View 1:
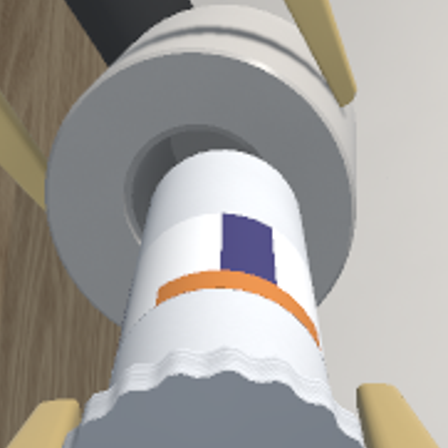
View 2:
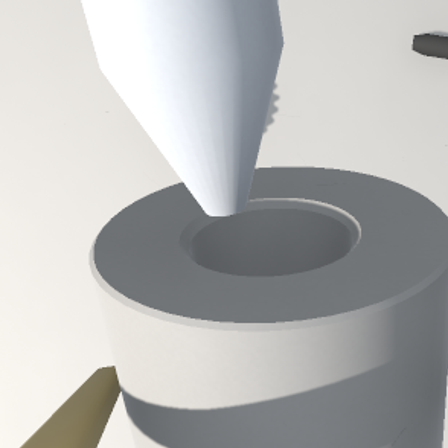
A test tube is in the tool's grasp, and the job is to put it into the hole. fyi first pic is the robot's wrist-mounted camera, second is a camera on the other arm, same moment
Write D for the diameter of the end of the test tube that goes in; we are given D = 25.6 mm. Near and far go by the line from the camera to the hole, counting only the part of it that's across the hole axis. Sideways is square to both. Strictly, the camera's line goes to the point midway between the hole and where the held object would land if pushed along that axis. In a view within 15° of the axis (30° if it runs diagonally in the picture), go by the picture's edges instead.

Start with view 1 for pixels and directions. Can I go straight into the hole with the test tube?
Not yet. Tilt the test tube's back end 4.9° left and 2.2° to the far side, pivoting on its tip. Shift the test tube 0.3 cm left and 0.6 cm to the far side. Then slide it straight in.
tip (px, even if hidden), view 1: (225, 189)
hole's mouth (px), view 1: (200, 202)
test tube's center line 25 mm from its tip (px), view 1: (224, 230)
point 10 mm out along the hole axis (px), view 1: (194, 218)
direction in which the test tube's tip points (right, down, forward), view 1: [-0.07, -0.44, 0.89]
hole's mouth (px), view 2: (271, 233)
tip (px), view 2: (225, 208)
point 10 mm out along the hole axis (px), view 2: (266, 174)
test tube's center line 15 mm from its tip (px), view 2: (205, 111)
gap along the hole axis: 0.5 cm
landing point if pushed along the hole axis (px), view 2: (229, 238)
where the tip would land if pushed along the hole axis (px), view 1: (228, 181)
